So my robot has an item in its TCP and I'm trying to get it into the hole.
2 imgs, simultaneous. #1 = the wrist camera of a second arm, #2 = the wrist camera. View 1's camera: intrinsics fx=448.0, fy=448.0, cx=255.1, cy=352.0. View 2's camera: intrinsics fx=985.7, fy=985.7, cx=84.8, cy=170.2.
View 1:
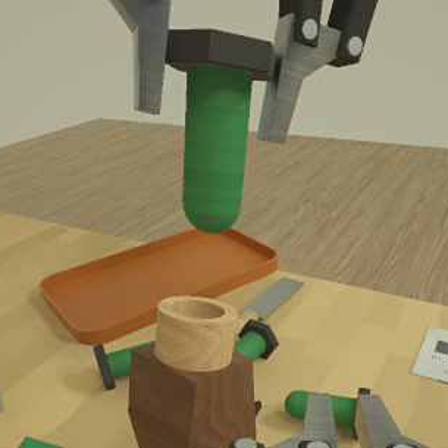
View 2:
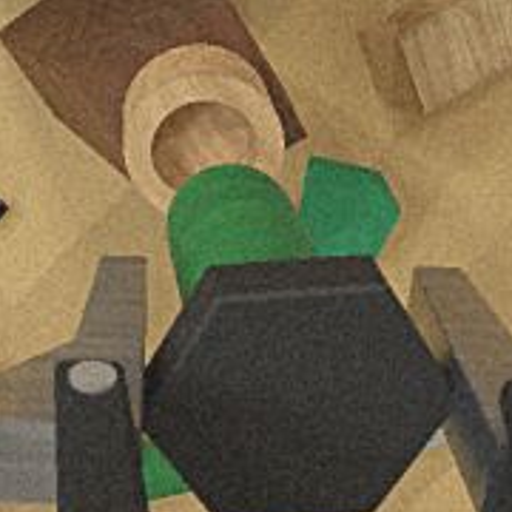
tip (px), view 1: (210, 232)
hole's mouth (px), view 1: (198, 309)
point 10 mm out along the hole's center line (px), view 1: (201, 282)
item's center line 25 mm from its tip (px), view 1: (215, 149)
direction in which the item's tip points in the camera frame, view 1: [-0.11, 0.90, 0.43]
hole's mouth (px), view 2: (204, 150)
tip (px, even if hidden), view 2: (220, 200)
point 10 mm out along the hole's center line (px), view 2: (209, 173)
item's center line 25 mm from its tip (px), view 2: (251, 283)
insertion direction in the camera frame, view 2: [0.02, -0.41, 0.91]
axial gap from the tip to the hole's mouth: 28 mm
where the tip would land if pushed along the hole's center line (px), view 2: (204, 132)
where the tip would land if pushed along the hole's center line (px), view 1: (201, 312)
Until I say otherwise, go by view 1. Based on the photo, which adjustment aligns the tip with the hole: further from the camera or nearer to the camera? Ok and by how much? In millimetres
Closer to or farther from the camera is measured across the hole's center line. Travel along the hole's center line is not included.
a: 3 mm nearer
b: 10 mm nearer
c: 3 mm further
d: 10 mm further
c
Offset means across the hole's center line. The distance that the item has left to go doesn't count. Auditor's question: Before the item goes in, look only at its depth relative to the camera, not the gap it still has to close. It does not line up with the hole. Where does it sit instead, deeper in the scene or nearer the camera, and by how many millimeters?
Nearer the camera, 3 mm
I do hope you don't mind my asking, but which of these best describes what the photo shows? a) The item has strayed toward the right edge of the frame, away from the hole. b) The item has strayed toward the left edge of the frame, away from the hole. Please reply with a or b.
a
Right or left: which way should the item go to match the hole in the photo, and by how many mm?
Left, 1 mm
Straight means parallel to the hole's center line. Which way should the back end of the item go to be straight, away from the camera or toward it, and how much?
Away from the camera, 1.6 degrees.
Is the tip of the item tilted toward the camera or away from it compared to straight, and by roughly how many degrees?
Away from the camera, 1.6°
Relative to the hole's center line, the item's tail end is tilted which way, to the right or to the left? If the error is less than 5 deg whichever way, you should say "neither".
neither
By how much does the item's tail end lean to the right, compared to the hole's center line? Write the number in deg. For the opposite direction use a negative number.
-3.0
